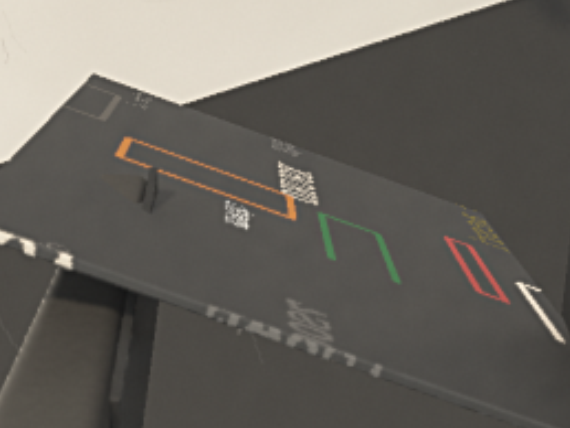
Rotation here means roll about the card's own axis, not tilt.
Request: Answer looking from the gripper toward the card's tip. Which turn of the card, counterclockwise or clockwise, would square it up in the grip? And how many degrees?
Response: counterclockwise, 19°
